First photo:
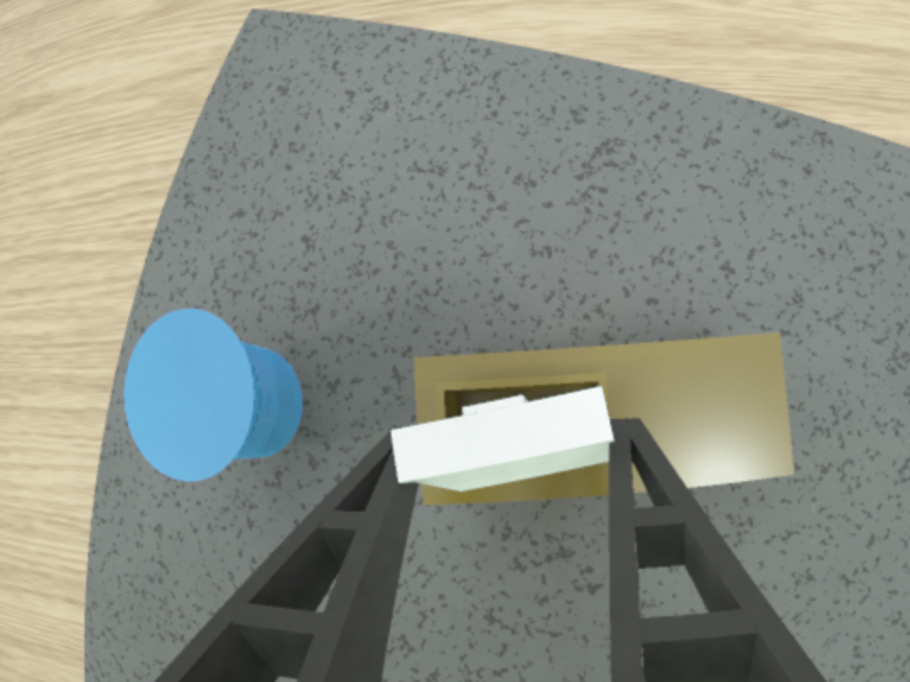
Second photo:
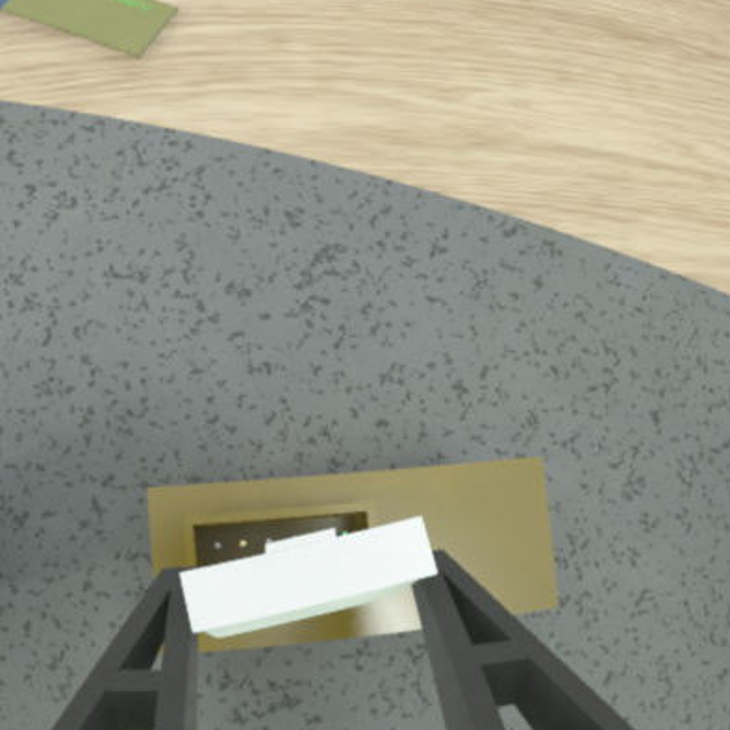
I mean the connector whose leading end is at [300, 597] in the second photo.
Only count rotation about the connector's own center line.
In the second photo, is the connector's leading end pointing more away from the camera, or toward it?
Away
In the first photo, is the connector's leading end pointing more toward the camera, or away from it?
Away
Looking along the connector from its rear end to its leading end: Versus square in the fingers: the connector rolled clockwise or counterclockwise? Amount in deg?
10° counterclockwise
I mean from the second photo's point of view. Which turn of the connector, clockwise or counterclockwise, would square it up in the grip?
Clockwise
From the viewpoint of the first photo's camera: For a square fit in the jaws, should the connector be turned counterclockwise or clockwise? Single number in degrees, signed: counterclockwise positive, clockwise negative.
-10
